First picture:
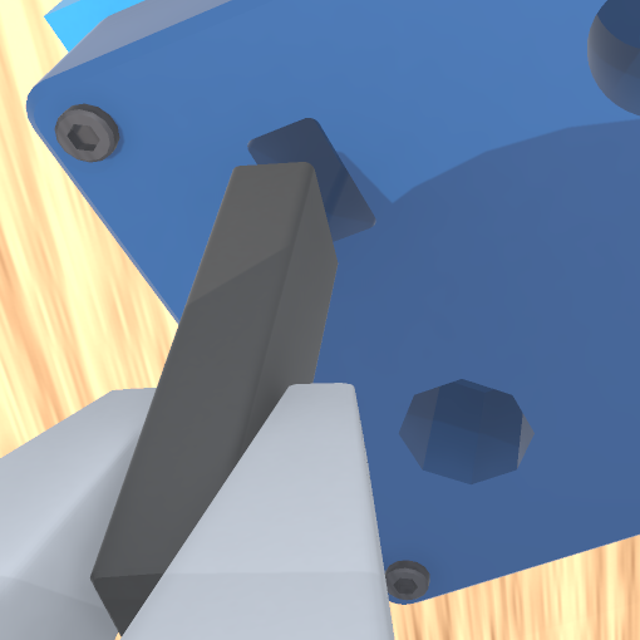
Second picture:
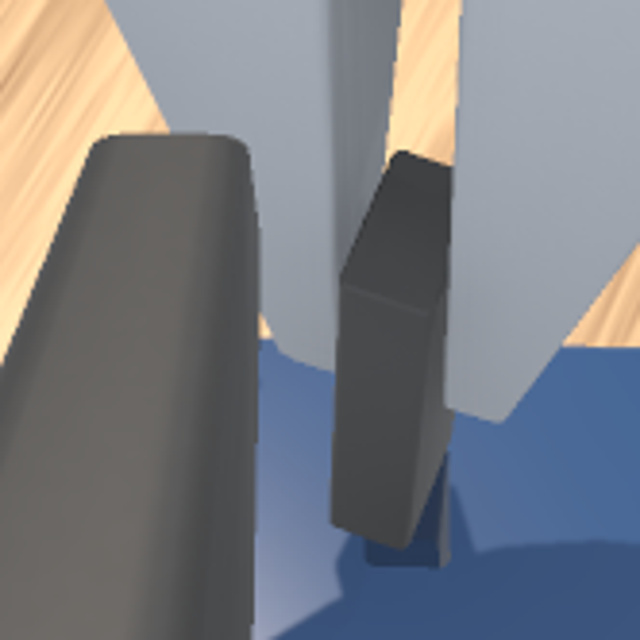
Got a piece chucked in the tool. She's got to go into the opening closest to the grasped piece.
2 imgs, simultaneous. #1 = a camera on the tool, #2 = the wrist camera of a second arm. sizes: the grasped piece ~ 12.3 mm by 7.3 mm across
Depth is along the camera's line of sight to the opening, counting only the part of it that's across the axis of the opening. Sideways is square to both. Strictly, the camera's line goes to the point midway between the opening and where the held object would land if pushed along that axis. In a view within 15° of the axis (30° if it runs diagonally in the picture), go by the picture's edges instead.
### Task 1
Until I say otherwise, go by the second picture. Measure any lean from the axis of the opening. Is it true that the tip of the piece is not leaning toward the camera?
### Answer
Yes
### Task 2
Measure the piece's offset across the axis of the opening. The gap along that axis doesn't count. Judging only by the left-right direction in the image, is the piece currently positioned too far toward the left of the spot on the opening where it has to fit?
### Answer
Yes
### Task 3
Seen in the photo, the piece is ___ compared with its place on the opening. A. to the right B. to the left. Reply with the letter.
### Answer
B
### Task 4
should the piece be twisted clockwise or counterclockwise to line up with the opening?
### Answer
counterclockwise
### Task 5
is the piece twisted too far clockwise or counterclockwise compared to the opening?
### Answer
clockwise
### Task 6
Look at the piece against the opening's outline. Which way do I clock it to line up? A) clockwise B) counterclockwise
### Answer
B
